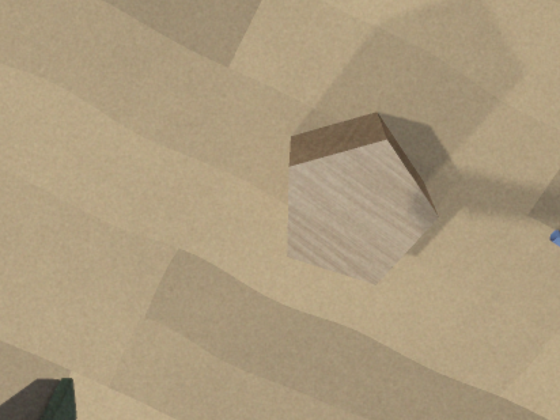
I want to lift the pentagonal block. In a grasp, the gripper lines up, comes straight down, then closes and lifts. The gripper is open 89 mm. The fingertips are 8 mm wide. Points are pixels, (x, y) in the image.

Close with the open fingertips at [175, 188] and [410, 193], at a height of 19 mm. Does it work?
No
